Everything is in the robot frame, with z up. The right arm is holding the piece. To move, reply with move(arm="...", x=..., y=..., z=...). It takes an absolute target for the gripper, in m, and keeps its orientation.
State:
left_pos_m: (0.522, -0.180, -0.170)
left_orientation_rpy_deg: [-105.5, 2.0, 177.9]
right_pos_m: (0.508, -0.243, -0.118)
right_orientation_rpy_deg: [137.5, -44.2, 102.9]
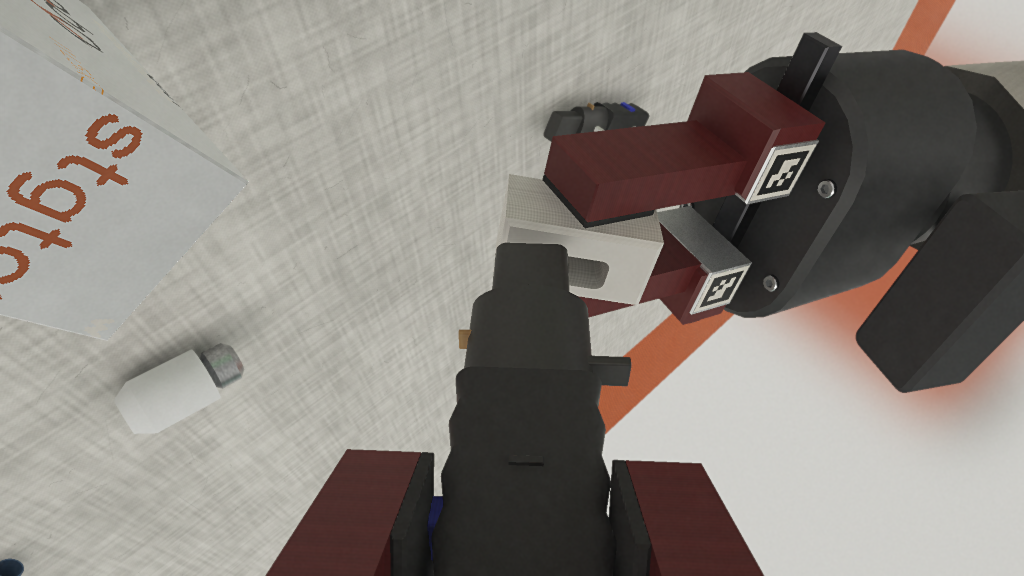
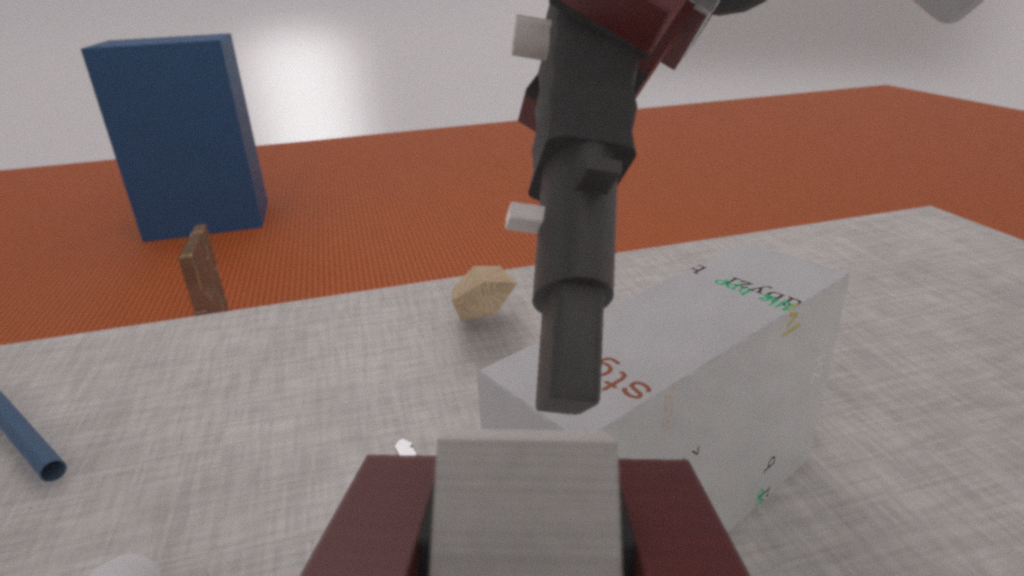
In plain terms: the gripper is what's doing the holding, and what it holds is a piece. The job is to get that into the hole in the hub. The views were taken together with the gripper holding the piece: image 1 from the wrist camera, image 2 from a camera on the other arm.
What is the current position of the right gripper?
(0.508, -0.243, -0.118)
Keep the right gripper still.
move(arm="right", x=0.508, y=-0.243, z=-0.118)
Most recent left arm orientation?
[-105.5, 2.0, 177.9]
